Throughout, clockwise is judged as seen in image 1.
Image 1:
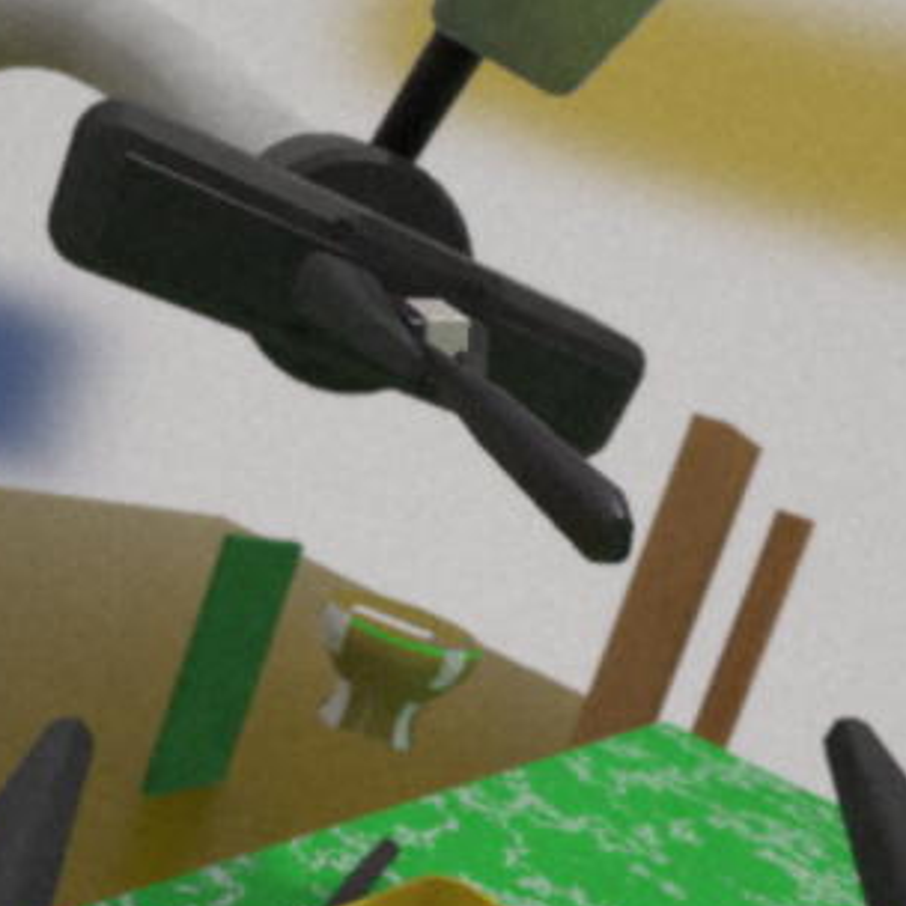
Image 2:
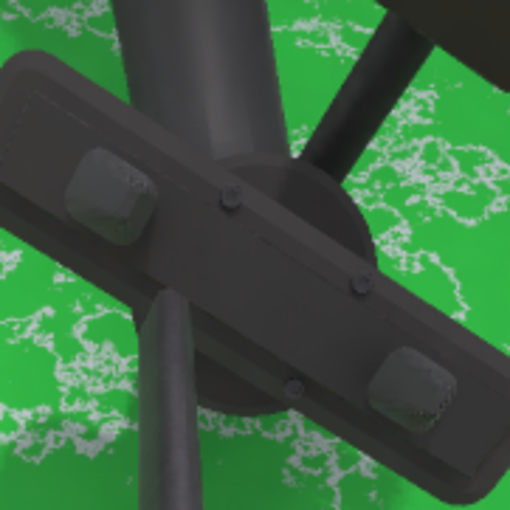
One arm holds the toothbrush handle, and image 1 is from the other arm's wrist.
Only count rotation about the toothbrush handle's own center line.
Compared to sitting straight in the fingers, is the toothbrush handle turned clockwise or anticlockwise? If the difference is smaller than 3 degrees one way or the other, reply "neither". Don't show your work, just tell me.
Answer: anticlockwise
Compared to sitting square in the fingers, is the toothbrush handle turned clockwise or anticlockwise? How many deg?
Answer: anticlockwise, 24 degrees
